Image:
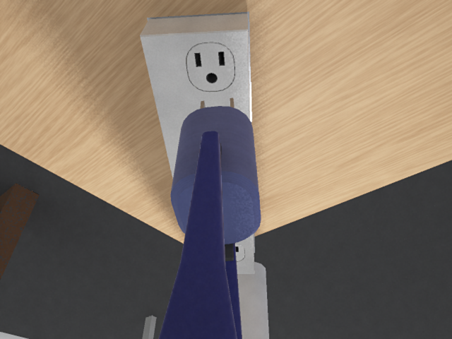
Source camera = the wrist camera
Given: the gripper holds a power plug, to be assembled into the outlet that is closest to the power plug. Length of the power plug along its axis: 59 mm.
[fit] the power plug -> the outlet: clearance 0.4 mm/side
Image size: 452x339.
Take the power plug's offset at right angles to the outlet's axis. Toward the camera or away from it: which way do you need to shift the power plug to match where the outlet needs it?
Away
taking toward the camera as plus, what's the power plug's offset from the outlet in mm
+1 mm
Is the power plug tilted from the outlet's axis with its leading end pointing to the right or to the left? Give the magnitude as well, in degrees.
left, 2 degrees
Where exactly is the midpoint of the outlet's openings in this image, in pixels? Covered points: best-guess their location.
[210, 68]
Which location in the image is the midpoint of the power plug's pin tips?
[219, 114]
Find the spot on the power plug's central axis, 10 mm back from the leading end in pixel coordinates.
[219, 128]
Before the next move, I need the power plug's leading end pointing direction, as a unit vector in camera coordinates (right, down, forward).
[0.00, -0.67, 0.74]
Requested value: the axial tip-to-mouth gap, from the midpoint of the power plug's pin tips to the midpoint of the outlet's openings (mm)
46 mm
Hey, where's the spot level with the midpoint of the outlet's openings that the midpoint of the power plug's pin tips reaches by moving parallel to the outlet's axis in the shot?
[223, 67]
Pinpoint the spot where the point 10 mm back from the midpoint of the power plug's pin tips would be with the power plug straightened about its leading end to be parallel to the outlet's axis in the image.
[218, 127]
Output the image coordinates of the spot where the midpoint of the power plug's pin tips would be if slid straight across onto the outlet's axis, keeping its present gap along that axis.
[203, 115]
